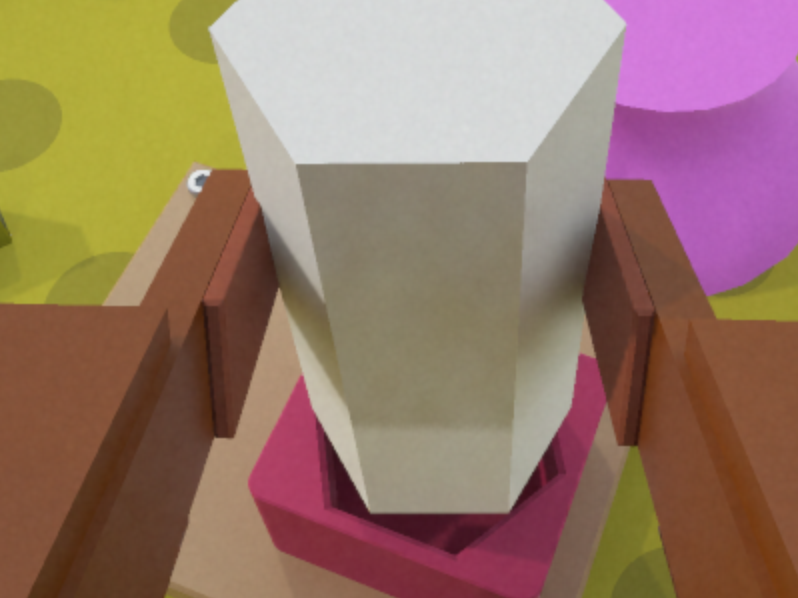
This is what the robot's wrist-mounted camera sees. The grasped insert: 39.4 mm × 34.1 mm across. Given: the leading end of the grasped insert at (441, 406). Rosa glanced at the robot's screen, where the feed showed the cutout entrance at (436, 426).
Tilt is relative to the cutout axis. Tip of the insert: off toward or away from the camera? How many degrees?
Toward, 5°
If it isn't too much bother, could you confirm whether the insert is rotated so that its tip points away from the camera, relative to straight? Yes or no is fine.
No
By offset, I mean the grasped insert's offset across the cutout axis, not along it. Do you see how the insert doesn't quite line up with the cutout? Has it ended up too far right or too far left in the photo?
It's ended up too far right.
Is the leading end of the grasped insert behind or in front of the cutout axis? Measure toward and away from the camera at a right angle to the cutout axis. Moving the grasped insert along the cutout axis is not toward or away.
Behind
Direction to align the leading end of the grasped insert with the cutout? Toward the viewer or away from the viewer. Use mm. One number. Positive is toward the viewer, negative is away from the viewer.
1.6
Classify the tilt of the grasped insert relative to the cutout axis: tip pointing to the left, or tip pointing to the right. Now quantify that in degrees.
Right, 2 degrees
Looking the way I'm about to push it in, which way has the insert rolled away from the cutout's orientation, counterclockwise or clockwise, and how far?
Counterclockwise, 21°.
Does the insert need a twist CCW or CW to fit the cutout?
It needs a 21° twist CW.
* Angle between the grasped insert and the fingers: 62 degrees
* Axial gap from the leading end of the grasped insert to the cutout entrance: 3.8 mm
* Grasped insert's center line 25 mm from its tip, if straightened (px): (442, 330)
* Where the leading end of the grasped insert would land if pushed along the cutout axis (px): (441, 416)
